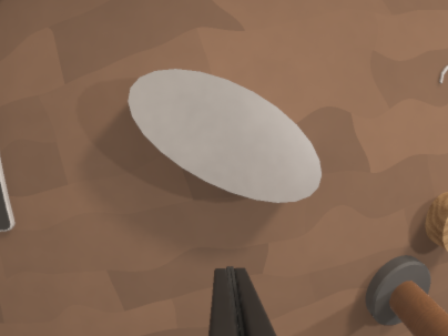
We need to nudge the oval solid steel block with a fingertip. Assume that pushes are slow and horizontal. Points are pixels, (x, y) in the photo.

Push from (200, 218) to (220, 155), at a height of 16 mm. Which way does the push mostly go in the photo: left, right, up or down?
up

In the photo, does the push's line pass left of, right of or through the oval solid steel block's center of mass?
Through it

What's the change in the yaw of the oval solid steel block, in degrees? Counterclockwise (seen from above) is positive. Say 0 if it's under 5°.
0
